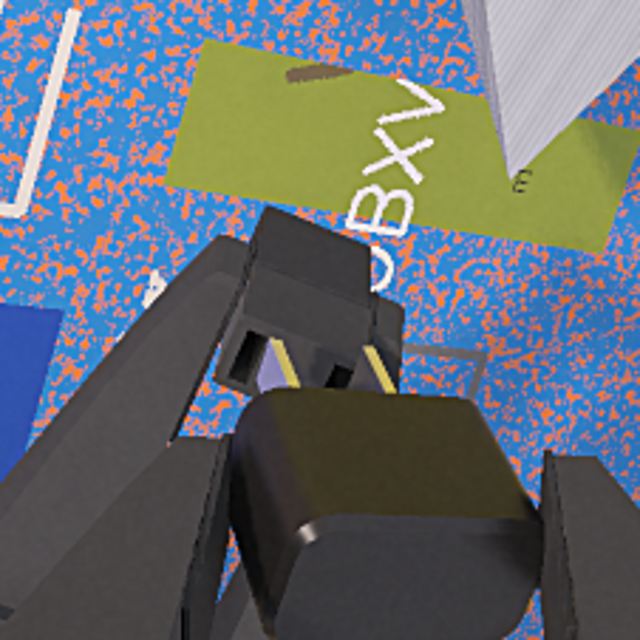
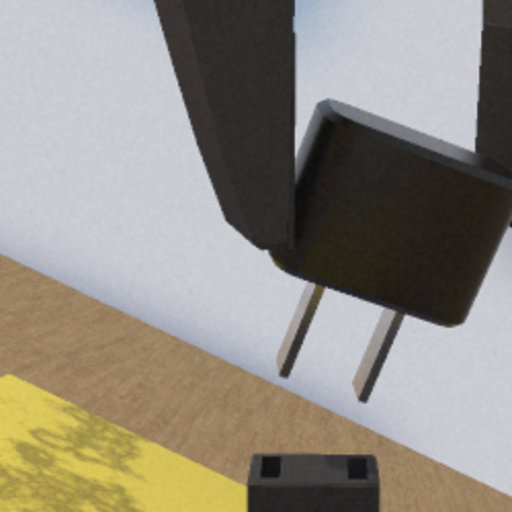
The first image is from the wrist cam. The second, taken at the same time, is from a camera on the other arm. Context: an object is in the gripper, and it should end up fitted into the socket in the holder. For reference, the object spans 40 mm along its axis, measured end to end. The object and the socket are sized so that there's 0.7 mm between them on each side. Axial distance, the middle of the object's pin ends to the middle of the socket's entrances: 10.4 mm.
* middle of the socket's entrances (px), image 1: (290, 374)
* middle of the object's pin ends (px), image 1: (314, 361)
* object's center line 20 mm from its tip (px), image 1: (359, 464)
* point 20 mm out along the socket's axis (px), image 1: (280, 449)
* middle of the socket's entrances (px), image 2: (314, 467)
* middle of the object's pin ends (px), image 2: (320, 382)
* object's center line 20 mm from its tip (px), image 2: (369, 264)
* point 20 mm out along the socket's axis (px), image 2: (316, 336)
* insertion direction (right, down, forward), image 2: [-0.02, 0.98, 0.21]
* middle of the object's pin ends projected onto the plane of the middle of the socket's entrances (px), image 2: (319, 446)
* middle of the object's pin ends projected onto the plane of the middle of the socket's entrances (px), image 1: (318, 326)

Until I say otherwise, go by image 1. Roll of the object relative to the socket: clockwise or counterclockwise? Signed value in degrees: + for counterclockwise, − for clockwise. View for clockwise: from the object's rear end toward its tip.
+7.4

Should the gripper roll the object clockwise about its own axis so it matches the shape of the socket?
yes

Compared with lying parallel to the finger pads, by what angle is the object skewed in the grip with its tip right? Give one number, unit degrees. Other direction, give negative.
-19.3

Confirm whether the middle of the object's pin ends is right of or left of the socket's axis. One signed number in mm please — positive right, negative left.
+3

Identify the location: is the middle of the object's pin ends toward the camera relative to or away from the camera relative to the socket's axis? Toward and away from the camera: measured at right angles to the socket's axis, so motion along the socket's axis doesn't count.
toward

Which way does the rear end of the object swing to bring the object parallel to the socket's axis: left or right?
left

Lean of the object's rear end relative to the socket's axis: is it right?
yes

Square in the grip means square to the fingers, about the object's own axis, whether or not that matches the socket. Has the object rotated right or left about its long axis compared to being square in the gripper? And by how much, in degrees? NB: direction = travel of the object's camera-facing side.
15.6° right

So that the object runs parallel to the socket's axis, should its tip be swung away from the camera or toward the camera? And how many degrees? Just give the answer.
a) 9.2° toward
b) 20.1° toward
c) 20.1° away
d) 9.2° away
d

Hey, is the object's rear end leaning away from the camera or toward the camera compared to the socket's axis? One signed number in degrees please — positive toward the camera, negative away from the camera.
-9.2

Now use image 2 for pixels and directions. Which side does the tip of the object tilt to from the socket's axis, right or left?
left
